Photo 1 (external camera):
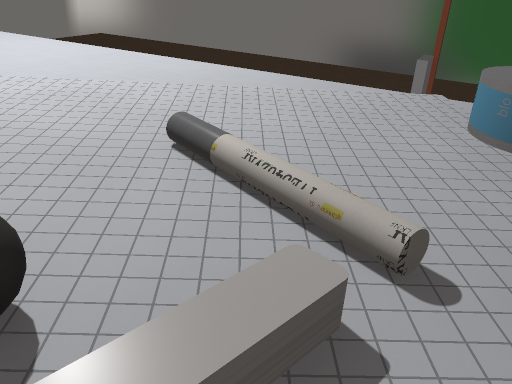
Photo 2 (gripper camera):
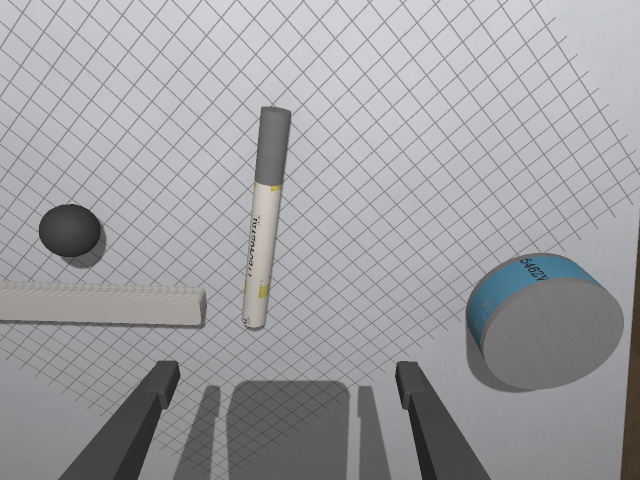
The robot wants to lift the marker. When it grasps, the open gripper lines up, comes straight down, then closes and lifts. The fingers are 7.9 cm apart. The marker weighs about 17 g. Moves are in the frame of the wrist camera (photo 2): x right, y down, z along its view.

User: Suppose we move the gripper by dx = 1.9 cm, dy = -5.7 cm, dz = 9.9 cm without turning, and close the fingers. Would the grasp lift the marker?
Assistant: No.

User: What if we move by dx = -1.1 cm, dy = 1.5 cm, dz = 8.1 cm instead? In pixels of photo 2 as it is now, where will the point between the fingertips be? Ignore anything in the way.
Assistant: [280, 350]

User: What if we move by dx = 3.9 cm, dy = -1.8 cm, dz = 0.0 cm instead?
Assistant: [394, 319]

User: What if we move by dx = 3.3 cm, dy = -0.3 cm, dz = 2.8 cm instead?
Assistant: [368, 341]

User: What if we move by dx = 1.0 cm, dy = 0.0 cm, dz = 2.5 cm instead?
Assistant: [316, 350]
